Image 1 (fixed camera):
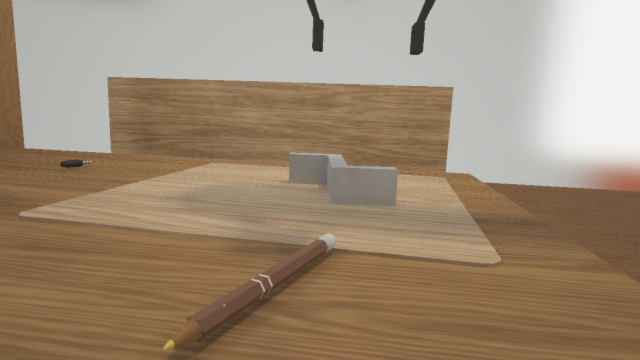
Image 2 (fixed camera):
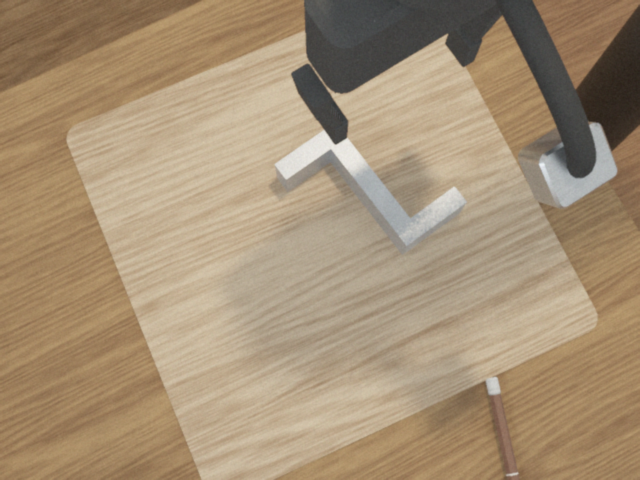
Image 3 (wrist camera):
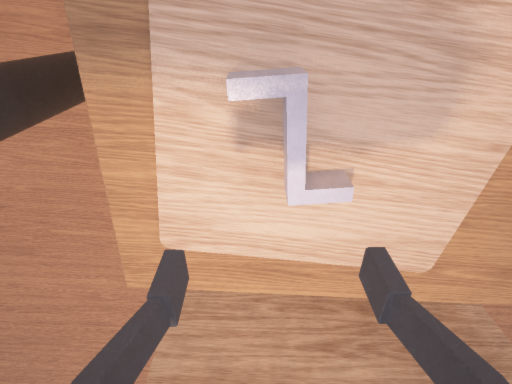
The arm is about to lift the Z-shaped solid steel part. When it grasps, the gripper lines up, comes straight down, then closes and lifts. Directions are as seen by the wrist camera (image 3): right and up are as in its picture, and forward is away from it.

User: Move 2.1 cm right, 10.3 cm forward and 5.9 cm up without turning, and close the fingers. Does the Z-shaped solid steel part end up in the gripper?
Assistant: Yes.

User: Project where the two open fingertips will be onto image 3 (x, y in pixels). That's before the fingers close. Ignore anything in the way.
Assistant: (239, 169) and (341, 167)

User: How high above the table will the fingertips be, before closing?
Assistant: 2.8 cm
